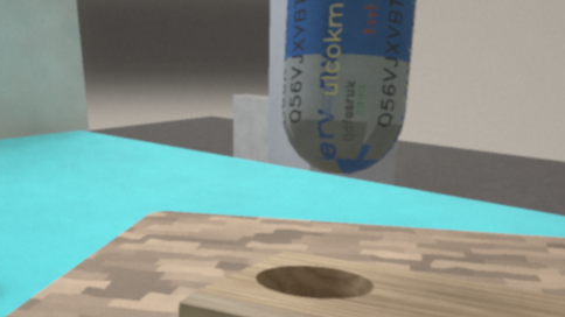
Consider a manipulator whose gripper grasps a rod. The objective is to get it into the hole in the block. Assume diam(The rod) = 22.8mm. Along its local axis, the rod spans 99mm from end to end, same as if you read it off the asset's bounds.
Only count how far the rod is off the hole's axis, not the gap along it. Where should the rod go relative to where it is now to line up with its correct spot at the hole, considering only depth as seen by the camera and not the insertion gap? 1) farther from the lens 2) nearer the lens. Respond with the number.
2

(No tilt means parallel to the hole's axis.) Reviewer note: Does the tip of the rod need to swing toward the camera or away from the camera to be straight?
The tip needs to swing 4.3° away from the camera.

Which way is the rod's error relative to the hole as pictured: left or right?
Right

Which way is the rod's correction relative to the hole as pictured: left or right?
Left

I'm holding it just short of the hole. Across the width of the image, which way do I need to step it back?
To the left.
